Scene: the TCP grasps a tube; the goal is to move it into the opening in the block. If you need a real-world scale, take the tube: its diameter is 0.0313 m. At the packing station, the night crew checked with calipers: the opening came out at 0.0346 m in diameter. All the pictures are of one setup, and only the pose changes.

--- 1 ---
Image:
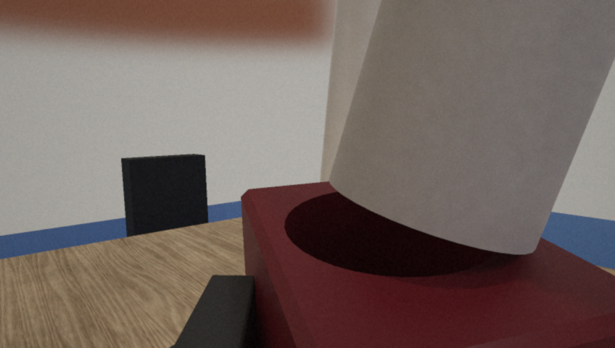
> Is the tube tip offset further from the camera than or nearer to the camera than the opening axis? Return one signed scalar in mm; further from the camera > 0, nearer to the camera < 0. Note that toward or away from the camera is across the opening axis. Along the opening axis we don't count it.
-3
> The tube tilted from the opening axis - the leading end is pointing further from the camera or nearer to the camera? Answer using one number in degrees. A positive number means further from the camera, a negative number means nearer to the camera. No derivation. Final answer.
-9
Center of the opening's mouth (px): (386, 222)
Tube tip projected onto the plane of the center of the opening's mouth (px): (423, 234)
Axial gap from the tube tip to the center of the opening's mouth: 5 mm

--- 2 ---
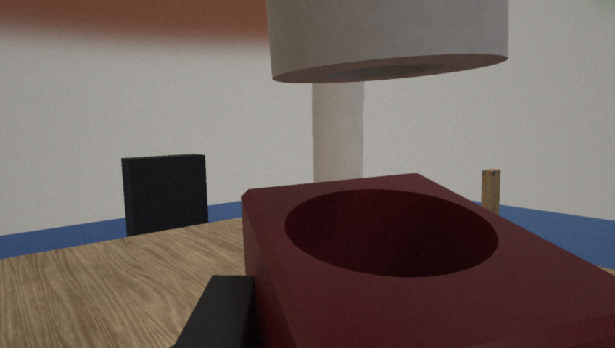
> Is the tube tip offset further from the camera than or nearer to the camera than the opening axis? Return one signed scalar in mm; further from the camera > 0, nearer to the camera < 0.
-5
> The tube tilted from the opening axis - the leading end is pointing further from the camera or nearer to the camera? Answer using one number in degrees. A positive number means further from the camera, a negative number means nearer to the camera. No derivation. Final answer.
-8
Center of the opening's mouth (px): (386, 222)
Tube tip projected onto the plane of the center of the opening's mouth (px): (375, 234)
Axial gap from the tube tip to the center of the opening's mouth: 25 mm

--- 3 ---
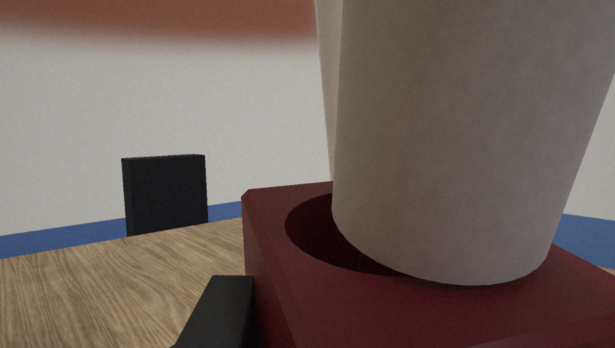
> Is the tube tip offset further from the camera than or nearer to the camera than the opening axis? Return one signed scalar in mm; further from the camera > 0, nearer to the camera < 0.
-4
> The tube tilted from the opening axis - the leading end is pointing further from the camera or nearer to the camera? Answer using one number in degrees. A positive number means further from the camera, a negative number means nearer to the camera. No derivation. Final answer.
10
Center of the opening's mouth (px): (386, 222)
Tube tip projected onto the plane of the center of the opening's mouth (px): (431, 237)
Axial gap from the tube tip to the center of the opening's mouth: 4 mm

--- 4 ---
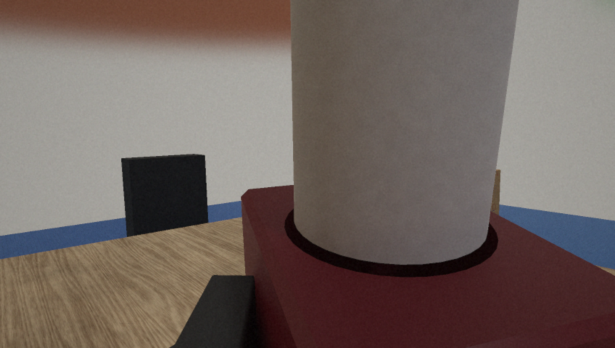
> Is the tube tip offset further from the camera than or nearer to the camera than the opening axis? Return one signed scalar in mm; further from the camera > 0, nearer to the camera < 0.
0
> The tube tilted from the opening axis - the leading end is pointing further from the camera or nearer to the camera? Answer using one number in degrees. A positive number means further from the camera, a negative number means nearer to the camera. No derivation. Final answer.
0
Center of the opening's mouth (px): (386, 222)
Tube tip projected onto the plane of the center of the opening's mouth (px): (386, 222)
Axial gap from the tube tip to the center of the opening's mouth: 1 mm
